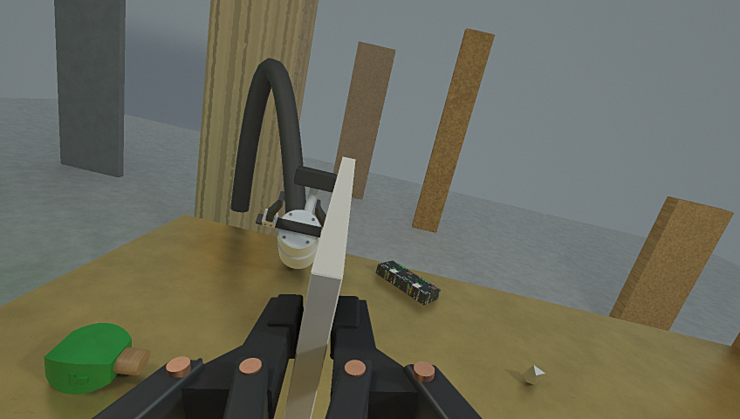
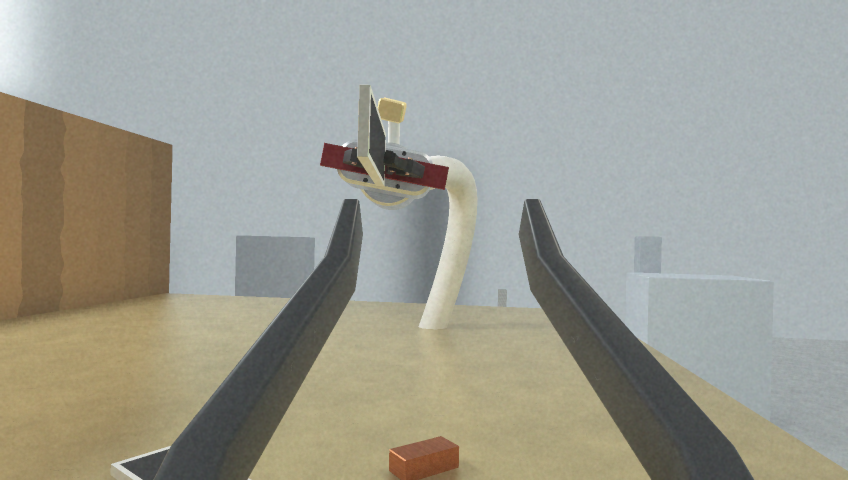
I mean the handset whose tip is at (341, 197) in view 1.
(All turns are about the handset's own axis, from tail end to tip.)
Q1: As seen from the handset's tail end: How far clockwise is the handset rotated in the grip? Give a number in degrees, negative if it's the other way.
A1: 9.5

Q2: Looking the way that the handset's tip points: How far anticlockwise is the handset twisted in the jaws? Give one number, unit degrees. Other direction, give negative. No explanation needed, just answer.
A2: -9.5

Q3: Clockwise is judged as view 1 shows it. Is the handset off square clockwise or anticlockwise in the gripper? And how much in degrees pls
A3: Clockwise, 9.5 degrees

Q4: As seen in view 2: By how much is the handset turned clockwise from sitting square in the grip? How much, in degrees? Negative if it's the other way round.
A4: -9.5
